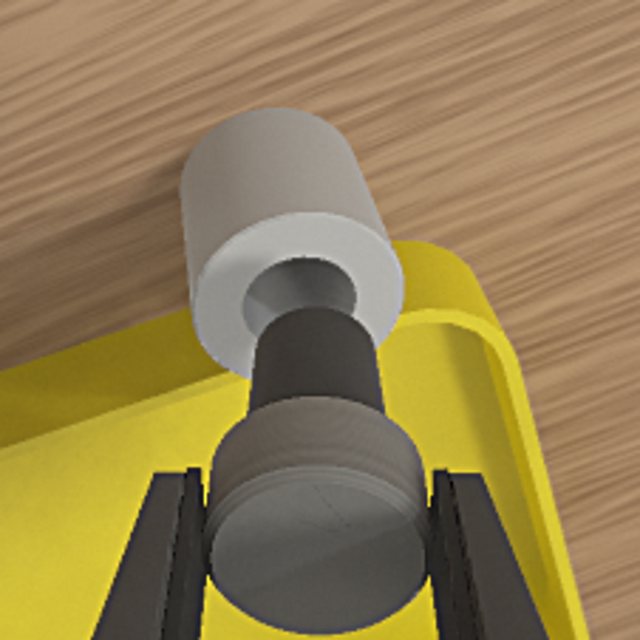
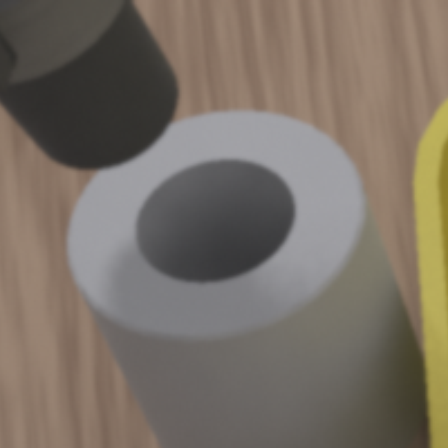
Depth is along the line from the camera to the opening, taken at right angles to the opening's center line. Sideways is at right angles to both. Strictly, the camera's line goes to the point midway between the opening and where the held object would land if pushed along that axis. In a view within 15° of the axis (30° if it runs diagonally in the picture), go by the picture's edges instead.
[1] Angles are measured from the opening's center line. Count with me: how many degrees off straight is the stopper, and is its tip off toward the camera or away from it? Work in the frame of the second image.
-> 6 degrees, away from the camera.
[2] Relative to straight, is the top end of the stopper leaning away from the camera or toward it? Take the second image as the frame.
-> It leans 6 degrees toward the camera.
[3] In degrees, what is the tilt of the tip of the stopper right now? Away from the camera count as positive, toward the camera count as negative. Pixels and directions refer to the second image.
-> +6°
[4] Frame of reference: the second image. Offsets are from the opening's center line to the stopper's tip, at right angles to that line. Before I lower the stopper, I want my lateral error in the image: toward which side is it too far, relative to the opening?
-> The left.
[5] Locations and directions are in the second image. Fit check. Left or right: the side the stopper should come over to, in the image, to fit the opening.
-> Right
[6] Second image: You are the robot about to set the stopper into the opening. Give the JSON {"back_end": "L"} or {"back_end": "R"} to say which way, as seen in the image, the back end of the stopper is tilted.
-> {"back_end": "L"}
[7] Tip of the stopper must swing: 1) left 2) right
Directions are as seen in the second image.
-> 1
